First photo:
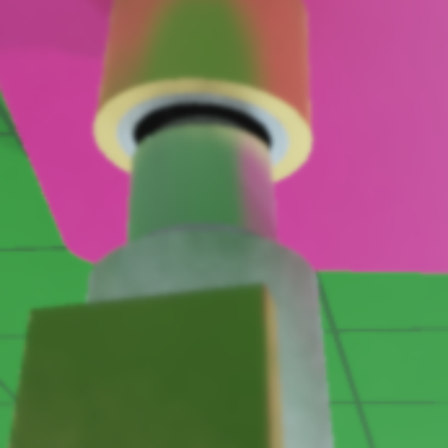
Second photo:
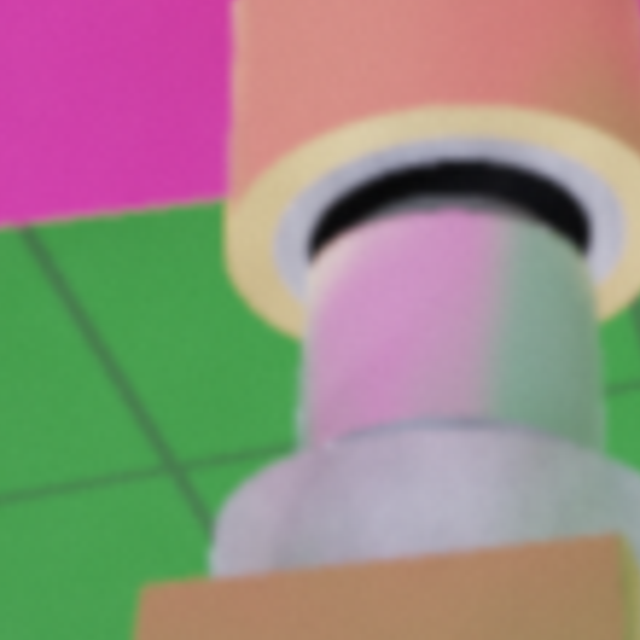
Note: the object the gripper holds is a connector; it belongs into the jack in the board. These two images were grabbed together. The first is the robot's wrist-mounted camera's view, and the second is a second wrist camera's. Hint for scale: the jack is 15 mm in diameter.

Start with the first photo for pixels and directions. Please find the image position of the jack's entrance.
(202, 139)

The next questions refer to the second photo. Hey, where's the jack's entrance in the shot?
(450, 242)

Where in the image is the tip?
(452, 251)

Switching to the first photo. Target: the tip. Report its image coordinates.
(201, 143)

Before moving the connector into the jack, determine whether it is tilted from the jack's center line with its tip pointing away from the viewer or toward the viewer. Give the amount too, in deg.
1.9 degrees away

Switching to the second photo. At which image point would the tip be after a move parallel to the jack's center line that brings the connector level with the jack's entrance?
(452, 242)

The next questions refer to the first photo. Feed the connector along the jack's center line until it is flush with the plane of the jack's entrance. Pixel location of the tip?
(201, 139)

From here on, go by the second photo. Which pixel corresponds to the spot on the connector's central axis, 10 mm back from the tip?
(450, 453)

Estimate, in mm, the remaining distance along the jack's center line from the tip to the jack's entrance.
0.5 mm

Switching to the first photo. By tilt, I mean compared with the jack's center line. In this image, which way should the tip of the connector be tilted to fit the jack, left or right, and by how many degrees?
Right, 3.5 degrees

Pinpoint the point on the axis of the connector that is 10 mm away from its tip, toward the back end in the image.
(202, 241)
